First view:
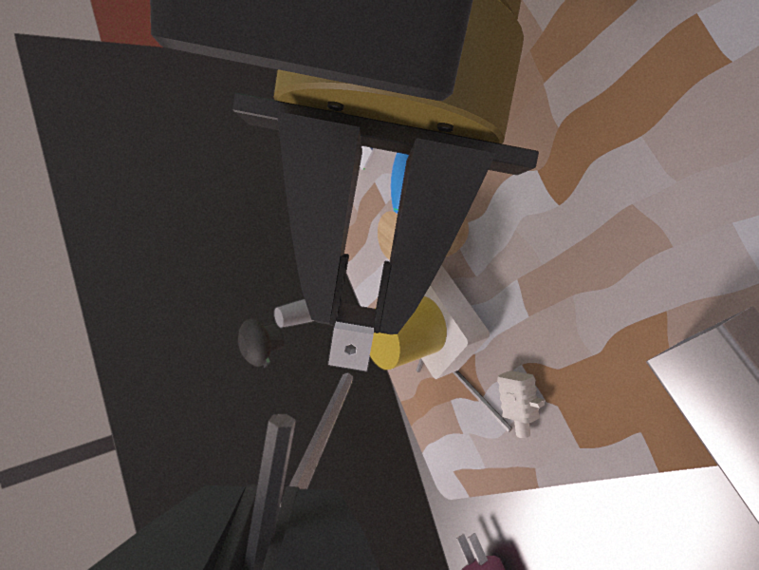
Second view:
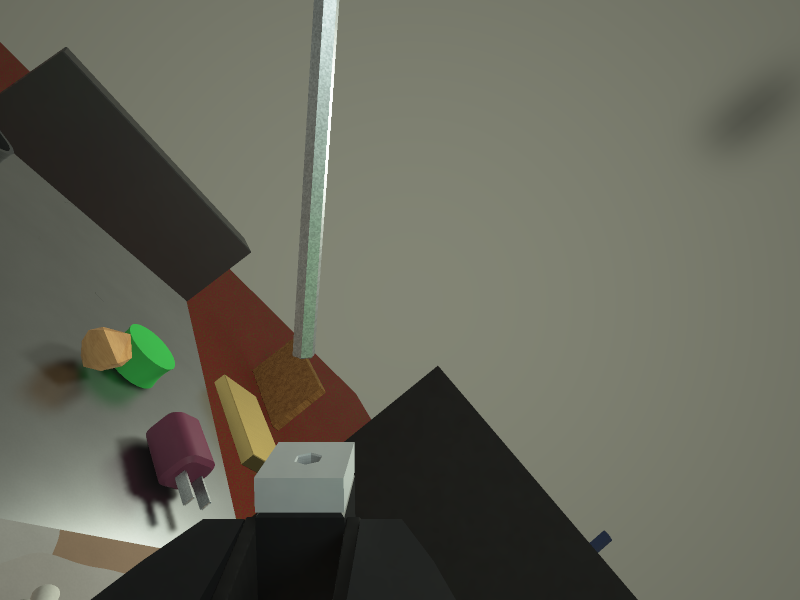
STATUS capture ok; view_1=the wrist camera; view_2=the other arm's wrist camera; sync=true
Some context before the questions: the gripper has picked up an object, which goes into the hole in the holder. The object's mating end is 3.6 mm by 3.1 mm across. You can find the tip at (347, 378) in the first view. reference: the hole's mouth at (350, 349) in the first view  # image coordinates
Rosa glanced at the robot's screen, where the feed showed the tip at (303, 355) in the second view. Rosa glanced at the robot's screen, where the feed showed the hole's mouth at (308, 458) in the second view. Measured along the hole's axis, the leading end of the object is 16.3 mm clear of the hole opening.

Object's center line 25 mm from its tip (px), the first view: (329, 417)
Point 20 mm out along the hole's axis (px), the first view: (344, 380)
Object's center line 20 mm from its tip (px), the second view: (311, 228)
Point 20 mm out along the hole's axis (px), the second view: (305, 333)
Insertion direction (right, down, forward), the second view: [0.00, 0.99, 0.10]
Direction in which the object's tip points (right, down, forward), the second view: [-0.11, 0.97, 0.20]
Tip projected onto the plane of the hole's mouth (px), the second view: (305, 455)
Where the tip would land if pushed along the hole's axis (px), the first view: (352, 353)

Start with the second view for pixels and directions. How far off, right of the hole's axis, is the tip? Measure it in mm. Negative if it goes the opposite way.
-0.4

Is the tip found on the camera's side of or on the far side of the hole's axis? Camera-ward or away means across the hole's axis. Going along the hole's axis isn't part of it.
Far side

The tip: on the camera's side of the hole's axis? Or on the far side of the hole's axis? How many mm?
1.3 mm to the far side

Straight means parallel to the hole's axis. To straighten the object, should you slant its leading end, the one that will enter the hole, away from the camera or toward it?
toward

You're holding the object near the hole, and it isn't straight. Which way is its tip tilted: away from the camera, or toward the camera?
away

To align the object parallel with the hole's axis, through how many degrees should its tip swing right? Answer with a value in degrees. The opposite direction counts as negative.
5

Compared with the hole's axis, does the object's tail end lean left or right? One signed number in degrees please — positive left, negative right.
-5

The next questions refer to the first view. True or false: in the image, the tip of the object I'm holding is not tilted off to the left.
True

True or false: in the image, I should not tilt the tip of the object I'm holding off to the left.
False
